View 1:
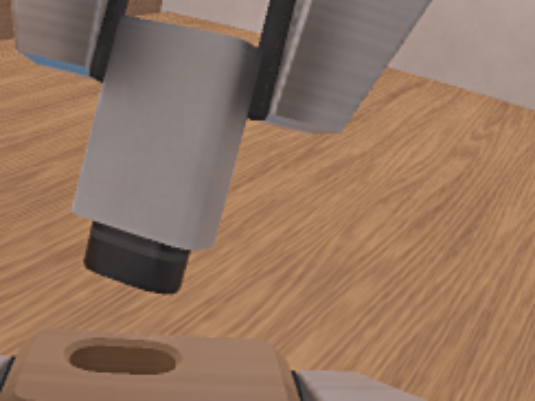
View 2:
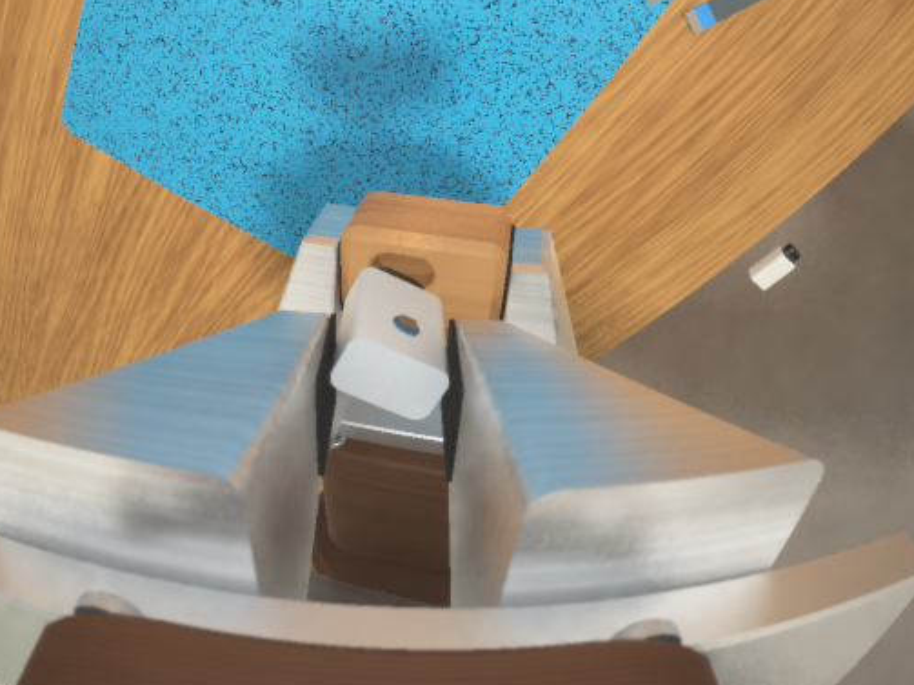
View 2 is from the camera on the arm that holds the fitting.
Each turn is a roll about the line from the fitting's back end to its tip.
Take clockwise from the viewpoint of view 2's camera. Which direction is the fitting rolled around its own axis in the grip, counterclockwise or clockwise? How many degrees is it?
clockwise, 24°
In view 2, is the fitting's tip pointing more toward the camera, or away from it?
away
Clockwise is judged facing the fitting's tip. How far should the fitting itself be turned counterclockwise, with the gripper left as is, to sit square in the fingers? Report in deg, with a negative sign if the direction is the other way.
-24
